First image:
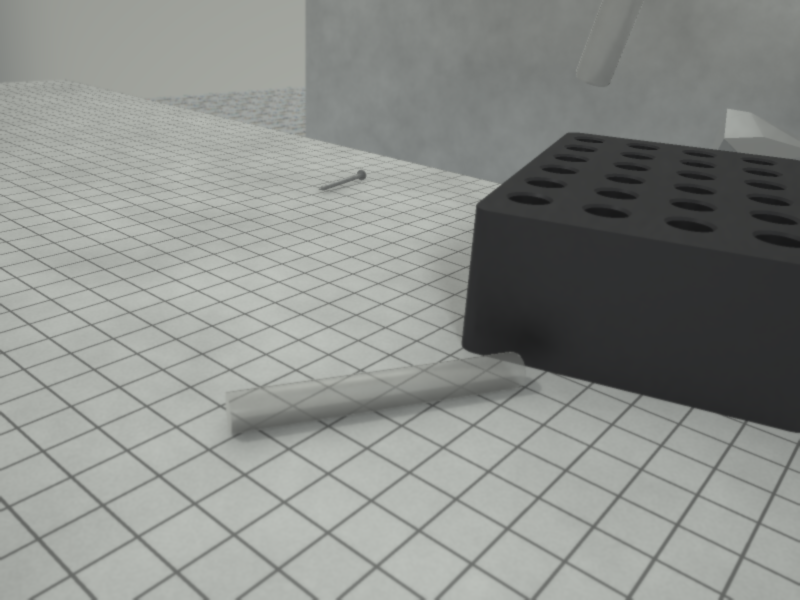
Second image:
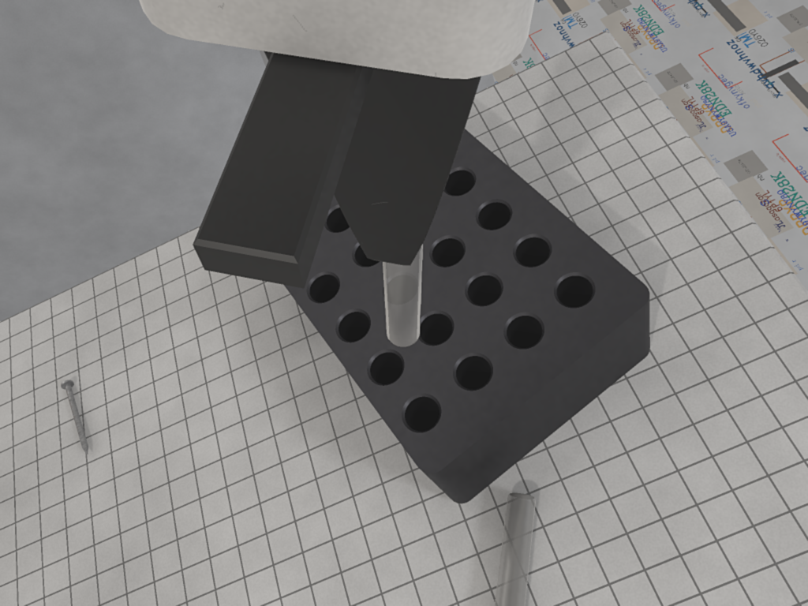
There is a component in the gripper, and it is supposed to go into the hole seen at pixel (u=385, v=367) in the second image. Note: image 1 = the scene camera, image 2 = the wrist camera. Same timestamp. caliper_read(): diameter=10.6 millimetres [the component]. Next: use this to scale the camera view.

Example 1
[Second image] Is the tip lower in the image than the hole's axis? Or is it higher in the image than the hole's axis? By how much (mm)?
Lower, 4.9 mm
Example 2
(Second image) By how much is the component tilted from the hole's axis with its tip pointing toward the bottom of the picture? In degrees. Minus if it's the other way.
0
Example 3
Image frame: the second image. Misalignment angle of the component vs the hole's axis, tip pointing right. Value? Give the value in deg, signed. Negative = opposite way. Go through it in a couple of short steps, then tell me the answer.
Tip at [403, 333]
30 mm back along its center line: [402, 287]
If it were straight, that would be at [372, 289]
The difference has a component of 28.8 px right
At about 3.38 px/mm, that's 28.8 / 3.38 = 8.5 mm
Its top leans asin(8.5 / 30) = 16° that way, so its tip points left
Answer: -16
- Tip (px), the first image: [591, 80]
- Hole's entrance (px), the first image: [545, 182]
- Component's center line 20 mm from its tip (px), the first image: [619, 10]
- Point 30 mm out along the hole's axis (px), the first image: [559, 90]
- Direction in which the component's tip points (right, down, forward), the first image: [-0.20, 0.76, 0.61]
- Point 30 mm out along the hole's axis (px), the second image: [358, 333]
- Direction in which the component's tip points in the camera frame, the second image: [0.01, 0.47, 0.88]
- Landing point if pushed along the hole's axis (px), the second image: [431, 373]
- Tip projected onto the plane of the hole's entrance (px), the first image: [572, 197]
